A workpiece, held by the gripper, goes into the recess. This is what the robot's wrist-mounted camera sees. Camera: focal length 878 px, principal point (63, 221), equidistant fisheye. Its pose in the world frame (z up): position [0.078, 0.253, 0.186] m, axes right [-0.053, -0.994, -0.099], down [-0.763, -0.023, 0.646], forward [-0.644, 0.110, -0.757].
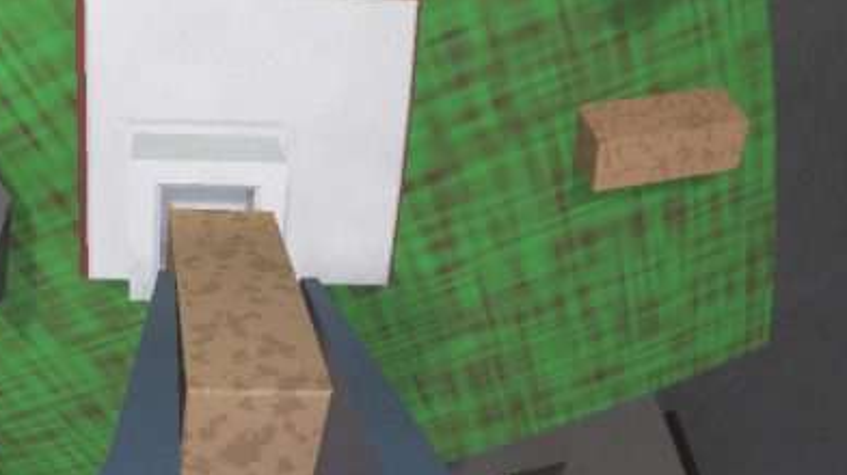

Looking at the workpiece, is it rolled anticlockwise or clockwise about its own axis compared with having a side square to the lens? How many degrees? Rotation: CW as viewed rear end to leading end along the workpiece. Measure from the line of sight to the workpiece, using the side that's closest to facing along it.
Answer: 14.6° clockwise

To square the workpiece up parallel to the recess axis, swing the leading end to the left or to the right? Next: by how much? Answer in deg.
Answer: 2.1° right

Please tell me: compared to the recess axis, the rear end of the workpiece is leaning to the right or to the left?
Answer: Right

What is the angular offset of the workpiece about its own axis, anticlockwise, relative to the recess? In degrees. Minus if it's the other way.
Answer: -1.7

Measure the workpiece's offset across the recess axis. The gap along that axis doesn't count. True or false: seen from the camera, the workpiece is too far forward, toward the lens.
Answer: True

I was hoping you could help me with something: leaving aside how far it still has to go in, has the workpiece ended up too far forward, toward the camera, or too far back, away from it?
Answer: forward

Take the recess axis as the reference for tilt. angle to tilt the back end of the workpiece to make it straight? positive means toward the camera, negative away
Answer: +3.3°

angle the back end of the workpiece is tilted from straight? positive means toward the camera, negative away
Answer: -3.3°

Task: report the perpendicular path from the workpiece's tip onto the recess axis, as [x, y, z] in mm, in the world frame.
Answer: [-15.3, -0.8, 4.8]

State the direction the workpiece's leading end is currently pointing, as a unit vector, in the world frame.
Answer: [-0.25, 0.04, -0.97]
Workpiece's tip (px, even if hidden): (217, 255)
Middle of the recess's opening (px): (206, 234)
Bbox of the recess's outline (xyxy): [159, 189, 255, 276]
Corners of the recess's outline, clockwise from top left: (161, 189), (255, 191), (249, 276), (159, 274)
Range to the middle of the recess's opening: 18.7 cm
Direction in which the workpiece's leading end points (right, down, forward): [0.06, -0.43, 0.90]
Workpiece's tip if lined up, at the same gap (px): (216, 342)
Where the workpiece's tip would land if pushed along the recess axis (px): (205, 162)
